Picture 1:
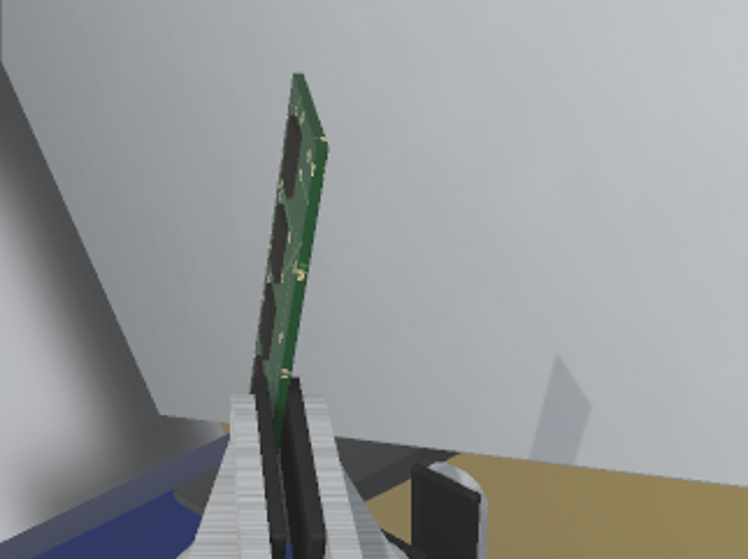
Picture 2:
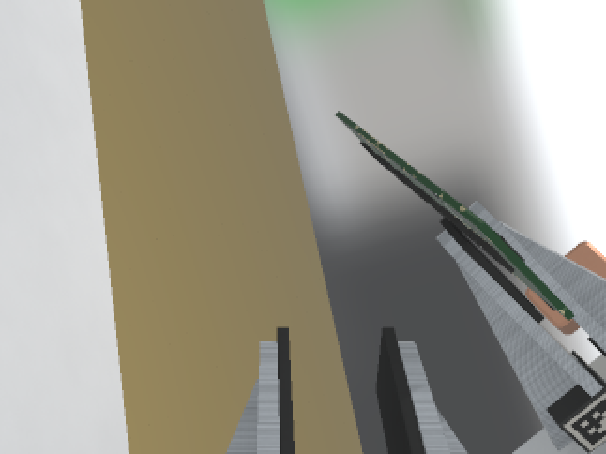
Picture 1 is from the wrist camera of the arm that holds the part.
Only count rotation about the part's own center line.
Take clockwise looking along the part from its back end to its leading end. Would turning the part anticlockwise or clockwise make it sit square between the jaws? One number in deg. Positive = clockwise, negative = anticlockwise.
-4.3

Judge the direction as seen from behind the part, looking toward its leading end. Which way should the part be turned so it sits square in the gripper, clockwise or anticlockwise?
Anticlockwise
